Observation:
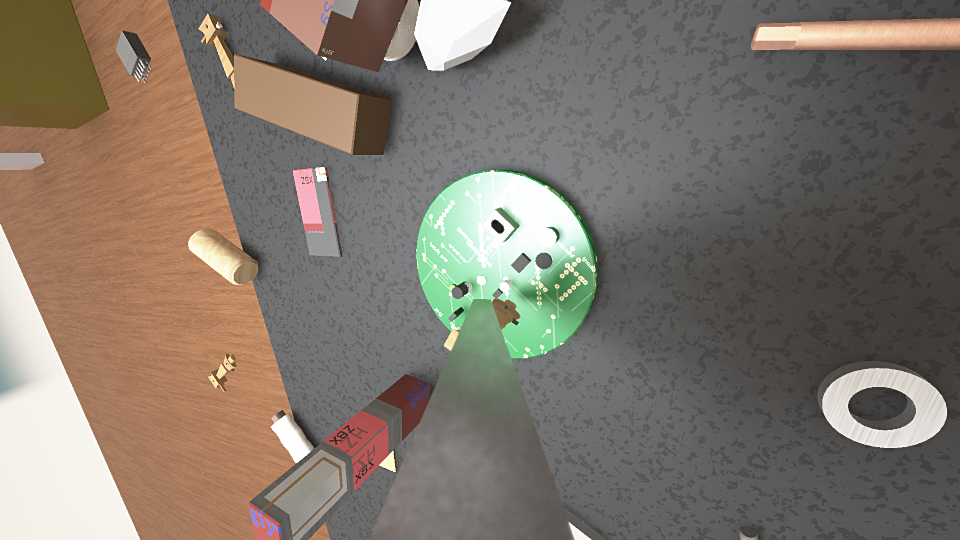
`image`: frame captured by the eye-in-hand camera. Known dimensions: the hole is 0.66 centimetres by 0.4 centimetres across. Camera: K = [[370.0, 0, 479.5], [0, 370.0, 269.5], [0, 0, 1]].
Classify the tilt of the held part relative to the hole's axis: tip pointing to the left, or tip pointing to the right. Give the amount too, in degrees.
Left, 5°
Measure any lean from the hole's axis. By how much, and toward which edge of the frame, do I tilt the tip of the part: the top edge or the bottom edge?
4° toward the top edge
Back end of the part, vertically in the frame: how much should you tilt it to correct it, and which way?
4°, down
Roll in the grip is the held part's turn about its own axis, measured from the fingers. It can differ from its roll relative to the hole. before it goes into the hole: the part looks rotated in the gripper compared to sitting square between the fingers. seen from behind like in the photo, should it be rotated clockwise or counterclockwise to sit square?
counterclockwise
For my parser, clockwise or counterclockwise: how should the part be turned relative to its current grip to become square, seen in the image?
counterclockwise
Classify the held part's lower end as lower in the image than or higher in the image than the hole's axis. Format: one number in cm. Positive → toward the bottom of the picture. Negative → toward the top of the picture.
3.36
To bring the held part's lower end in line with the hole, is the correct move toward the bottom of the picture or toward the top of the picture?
Up
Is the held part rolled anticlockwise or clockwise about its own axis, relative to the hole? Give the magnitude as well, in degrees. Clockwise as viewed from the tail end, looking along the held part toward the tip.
Anticlockwise, 12°
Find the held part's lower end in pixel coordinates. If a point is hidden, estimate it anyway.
(510, 304)
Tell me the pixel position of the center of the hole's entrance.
(497, 226)
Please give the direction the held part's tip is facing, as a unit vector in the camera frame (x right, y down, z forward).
[0.37, -0.21, 0.90]
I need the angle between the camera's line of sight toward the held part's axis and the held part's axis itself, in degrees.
25°
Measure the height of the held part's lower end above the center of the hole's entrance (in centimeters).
0.14 cm
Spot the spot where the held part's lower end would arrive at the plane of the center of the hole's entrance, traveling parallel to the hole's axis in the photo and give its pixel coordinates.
(511, 303)
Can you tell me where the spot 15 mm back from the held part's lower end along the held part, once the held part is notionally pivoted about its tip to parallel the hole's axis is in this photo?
(496, 317)
